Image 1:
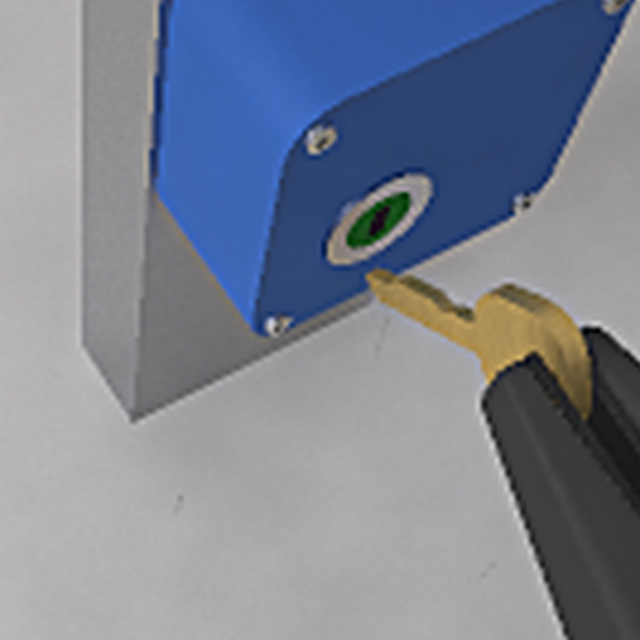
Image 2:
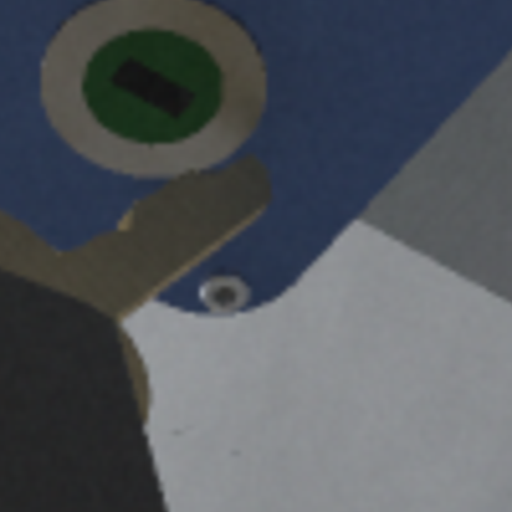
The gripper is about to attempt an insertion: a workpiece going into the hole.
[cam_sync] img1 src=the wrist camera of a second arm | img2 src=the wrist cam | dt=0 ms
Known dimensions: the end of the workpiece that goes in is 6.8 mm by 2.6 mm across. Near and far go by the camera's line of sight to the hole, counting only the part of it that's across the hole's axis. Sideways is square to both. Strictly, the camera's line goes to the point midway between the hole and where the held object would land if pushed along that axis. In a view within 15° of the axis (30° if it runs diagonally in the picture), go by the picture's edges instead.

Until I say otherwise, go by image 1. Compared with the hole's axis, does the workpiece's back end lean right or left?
right
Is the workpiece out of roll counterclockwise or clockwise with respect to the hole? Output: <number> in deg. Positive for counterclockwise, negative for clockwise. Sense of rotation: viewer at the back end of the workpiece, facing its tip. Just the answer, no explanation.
1
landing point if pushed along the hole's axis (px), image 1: (363, 262)
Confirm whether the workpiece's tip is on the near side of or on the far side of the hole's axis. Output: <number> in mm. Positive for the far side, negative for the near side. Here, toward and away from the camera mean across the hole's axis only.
9
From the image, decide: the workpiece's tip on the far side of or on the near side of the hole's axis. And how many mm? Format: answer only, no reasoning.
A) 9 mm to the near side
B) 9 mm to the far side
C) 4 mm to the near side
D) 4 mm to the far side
B
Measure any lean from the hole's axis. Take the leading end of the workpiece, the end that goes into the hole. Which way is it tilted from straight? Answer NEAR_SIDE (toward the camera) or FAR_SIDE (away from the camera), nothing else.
FAR_SIDE
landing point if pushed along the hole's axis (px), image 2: (251, 149)
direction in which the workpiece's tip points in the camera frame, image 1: [-0.41, -0.47, 0.78]
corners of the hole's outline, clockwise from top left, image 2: (128, 55), (197, 94), (177, 119), (108, 80)
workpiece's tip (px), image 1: (373, 275)
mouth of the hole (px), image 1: (378, 221)
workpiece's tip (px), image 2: (251, 171)
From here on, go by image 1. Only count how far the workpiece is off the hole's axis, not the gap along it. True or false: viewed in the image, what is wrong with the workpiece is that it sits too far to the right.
False
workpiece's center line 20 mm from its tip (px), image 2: (141, 247)
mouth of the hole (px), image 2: (153, 87)
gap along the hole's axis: 3 mm
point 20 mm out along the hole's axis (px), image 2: (140, 241)
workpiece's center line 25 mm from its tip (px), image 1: (464, 323)
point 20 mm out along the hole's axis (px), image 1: (447, 310)
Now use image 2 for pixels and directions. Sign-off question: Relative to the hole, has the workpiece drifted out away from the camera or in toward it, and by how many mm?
Out away from the camera, 7 mm
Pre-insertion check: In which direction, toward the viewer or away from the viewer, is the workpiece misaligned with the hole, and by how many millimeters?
Away from the viewer, 7 mm
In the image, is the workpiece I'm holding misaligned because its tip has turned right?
Yes
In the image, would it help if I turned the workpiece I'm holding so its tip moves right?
No
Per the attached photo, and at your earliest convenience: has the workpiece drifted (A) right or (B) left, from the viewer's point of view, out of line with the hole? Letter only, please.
A
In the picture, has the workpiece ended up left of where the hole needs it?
No
